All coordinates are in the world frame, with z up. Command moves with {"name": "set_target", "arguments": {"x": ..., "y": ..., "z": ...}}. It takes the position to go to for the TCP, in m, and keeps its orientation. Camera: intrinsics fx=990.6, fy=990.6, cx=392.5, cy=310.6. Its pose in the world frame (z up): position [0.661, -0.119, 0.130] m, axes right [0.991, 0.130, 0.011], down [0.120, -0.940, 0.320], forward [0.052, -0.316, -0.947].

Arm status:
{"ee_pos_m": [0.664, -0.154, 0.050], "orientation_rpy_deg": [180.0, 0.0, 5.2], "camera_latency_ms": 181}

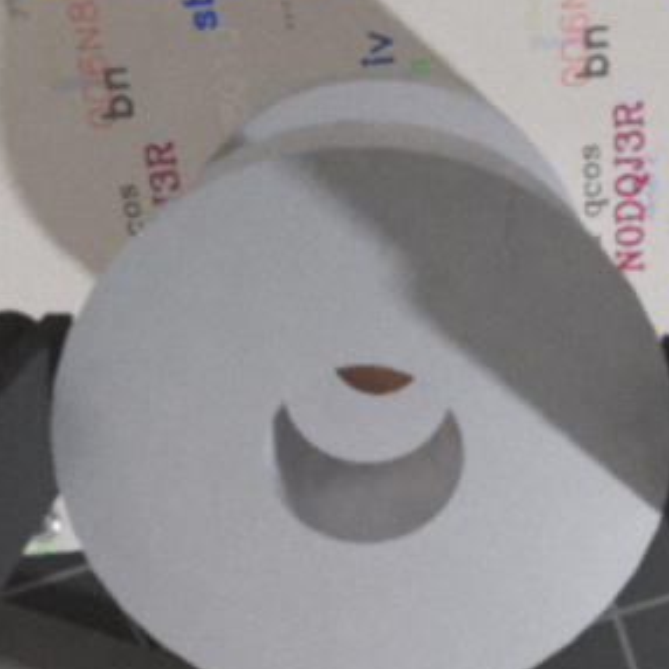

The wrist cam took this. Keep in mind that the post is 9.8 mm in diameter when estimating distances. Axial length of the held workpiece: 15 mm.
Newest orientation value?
[180.0, 0.0, 5.2]
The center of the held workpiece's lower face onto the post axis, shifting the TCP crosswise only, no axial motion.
{"name": "set_target", "arguments": {"x": 0.665, "y": -0.153, "z": 0.050}}
